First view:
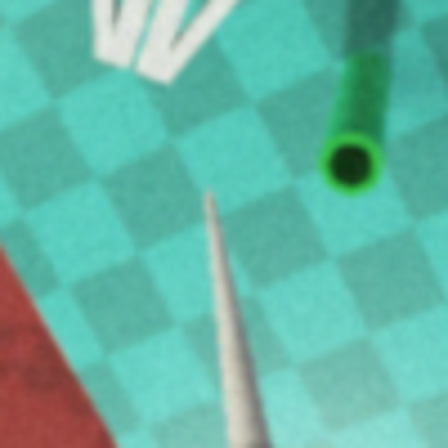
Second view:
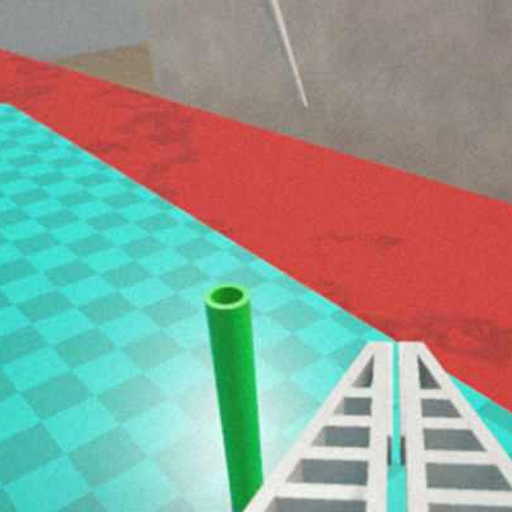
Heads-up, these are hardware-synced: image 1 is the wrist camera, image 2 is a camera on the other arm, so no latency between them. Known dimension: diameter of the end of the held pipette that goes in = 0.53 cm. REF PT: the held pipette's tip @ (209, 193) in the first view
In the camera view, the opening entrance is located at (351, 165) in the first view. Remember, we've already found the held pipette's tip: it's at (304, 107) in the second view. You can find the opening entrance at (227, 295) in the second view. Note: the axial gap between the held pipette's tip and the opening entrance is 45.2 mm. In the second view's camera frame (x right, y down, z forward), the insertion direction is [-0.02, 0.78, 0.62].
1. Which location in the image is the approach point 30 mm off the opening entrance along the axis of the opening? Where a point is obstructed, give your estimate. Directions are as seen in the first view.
(341, 217)
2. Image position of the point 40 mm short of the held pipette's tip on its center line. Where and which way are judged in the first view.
(247, 421)
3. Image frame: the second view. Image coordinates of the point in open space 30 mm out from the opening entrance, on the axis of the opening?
(214, 176)
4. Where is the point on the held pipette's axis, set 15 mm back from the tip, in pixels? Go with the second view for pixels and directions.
(277, 25)
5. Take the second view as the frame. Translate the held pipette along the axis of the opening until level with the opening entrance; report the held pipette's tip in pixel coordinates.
(305, 302)
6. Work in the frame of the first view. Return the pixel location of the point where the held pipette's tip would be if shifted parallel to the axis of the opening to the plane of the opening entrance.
(247, 118)
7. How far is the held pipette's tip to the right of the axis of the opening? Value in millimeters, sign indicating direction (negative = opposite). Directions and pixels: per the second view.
19
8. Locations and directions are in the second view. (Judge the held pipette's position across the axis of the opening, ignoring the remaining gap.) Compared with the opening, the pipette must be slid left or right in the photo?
Left
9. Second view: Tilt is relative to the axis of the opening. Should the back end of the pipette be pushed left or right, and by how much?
Right, 18.0°
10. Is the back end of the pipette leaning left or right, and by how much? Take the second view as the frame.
Left, 18.0°
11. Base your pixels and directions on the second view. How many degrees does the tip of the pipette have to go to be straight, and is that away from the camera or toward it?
24.5°, away from the camera
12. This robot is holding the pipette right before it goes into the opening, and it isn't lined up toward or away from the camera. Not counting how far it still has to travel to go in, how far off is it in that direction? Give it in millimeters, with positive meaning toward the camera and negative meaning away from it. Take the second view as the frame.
+5 mm
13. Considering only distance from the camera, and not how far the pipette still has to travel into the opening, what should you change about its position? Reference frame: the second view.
Move it farther from the camera
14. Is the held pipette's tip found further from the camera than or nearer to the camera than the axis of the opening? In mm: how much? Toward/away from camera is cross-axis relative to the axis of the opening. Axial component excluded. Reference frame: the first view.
Nearer, 2 mm
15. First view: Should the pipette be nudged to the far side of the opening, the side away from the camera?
Yes
